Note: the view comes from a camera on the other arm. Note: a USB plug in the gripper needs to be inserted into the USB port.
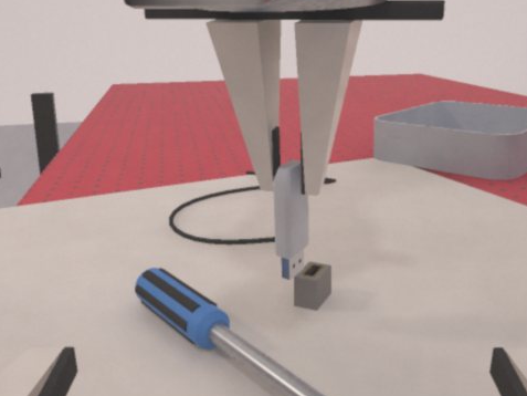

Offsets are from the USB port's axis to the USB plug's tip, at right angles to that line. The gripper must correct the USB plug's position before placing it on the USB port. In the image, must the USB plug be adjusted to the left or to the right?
To the right
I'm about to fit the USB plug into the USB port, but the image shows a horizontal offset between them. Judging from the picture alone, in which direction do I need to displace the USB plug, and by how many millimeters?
Right, 9 mm.
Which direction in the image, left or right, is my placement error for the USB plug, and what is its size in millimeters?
Left, 9 mm
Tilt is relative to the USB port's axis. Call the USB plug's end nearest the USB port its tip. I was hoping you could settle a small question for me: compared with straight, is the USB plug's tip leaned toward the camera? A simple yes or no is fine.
No
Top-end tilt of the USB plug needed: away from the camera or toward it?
The top end needs tilting 6° away from the camera.
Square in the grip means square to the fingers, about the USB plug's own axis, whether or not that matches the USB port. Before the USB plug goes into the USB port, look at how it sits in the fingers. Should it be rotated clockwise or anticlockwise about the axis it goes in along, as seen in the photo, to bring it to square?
It should be rotated anticlockwise.
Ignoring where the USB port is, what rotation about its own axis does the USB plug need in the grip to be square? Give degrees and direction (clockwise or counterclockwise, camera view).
17° counterclockwise
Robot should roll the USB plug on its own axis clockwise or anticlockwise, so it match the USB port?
anticlockwise
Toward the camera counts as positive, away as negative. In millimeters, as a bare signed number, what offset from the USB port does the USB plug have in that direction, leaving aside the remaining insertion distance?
23
